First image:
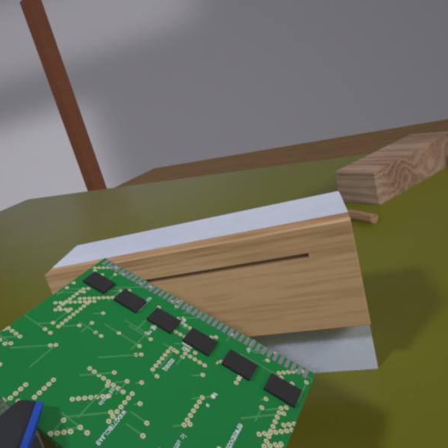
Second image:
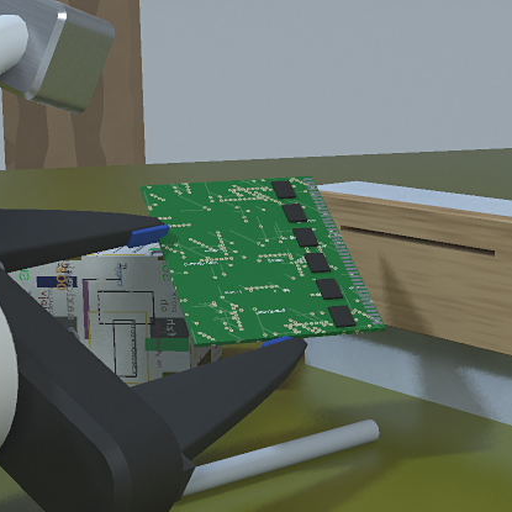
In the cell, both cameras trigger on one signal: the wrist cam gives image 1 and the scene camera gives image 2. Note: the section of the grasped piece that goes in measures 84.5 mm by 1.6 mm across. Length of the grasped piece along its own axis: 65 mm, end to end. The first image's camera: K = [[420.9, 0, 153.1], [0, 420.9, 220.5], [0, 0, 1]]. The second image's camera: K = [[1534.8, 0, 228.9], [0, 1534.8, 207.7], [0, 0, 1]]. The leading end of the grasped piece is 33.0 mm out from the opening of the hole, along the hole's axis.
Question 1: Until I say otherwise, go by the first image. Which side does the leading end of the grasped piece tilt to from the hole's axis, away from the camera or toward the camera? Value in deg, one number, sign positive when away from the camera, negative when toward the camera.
-10
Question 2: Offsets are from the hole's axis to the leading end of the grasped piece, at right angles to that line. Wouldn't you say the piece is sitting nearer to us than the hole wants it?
Yes
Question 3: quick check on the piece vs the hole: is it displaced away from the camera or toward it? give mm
toward the camera, 2.4 mm
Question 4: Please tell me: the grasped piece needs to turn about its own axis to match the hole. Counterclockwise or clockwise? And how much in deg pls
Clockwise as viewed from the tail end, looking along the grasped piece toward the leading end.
30° counterclockwise
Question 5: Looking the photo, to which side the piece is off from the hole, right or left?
Right
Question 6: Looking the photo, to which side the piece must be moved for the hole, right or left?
Left
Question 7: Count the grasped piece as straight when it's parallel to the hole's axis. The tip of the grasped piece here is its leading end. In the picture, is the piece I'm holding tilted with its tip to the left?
No
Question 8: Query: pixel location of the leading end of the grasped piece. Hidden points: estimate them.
(197, 310)
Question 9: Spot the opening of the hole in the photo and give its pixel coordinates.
(205, 272)
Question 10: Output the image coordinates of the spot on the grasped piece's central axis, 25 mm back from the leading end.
(160, 354)
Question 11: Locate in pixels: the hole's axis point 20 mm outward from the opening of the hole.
(196, 295)
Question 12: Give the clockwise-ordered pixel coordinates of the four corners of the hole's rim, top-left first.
(119, 284), (304, 253), (305, 258), (120, 288)
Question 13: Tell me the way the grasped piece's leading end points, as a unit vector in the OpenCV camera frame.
[0.55, -0.38, 0.75]
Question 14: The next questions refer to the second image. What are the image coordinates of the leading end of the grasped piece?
(346, 248)
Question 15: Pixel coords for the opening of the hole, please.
(412, 240)
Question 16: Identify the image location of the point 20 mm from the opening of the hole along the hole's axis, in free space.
(369, 246)
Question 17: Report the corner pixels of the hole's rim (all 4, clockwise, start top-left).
(342, 225), (492, 250), (492, 256), (342, 231)
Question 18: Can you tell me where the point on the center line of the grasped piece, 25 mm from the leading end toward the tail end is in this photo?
(278, 253)
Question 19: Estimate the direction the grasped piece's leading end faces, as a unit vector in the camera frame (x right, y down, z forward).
[0.96, -0.06, 0.26]
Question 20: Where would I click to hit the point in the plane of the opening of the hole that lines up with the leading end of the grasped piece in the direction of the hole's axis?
(418, 238)
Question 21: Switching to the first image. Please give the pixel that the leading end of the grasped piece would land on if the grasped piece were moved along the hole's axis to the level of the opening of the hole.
(211, 269)
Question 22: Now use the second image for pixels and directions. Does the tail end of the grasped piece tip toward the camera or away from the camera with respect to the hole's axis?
Away
